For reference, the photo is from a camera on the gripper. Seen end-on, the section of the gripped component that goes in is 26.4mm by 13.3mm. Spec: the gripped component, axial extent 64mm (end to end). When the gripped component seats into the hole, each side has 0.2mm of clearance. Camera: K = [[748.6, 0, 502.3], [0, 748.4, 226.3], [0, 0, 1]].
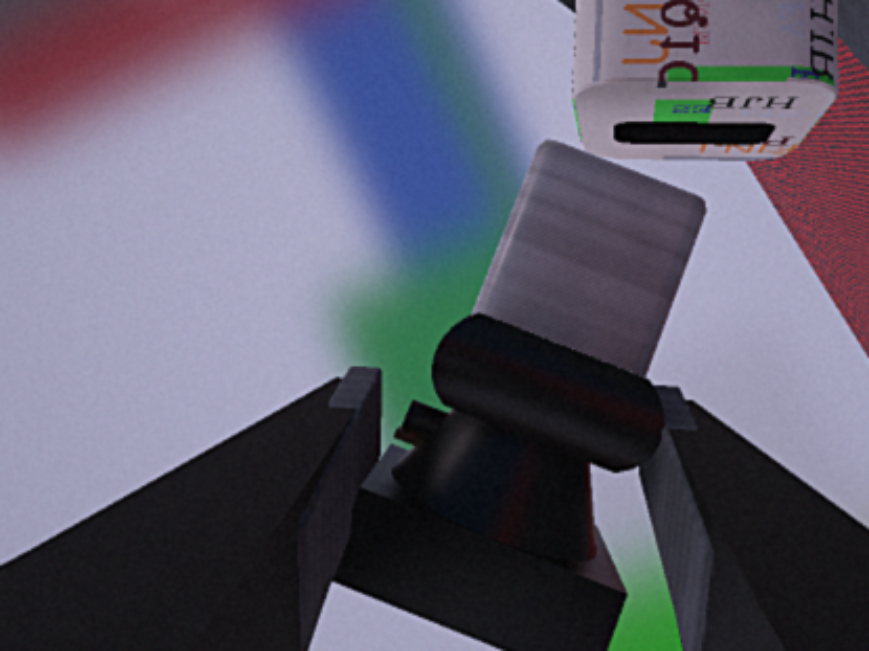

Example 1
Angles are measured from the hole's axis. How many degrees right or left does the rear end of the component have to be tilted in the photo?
18° right.
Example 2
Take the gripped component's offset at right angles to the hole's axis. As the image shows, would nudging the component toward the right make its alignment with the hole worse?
No
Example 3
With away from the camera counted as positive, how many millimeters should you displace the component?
18.3 mm
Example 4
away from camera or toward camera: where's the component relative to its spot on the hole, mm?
toward camera, 18.3 mm
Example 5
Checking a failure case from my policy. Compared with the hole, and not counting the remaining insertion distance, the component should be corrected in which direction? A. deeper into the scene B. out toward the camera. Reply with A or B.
A
